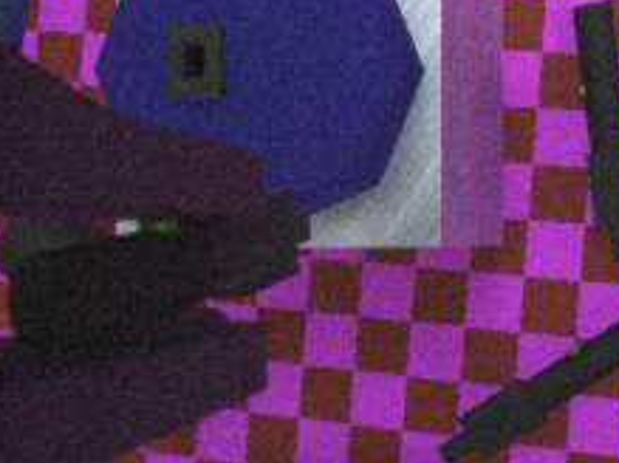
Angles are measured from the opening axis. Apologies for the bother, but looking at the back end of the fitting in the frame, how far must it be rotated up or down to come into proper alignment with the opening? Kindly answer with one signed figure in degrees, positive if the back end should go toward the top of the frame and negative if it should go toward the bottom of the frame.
+7.1°
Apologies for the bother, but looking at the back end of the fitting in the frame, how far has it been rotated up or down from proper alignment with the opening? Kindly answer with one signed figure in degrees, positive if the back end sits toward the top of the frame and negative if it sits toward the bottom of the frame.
-7.1°
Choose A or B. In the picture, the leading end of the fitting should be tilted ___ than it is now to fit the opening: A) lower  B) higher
A
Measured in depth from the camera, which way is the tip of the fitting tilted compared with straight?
Away from the camera
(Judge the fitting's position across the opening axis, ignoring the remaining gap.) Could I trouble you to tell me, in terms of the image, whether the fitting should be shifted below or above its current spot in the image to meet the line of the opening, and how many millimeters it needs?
Above, 16.0 mm
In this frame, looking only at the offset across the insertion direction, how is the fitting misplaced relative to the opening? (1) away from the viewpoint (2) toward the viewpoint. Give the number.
2
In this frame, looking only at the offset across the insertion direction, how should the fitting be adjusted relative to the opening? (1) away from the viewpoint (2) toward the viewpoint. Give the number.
1
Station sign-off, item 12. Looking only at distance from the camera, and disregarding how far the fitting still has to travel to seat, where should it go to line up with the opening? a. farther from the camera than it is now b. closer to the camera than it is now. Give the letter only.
a
